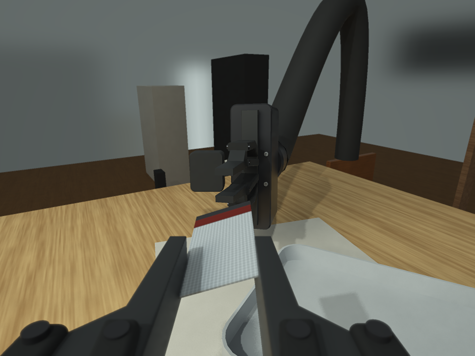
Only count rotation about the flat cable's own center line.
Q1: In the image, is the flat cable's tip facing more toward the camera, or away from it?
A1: away

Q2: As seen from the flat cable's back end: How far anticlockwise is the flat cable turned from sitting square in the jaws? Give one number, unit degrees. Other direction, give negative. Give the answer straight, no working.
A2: 18.6

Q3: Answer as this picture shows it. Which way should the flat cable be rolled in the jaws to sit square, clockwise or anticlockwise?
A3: clockwise

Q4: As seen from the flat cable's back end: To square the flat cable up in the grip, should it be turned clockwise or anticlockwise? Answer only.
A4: clockwise
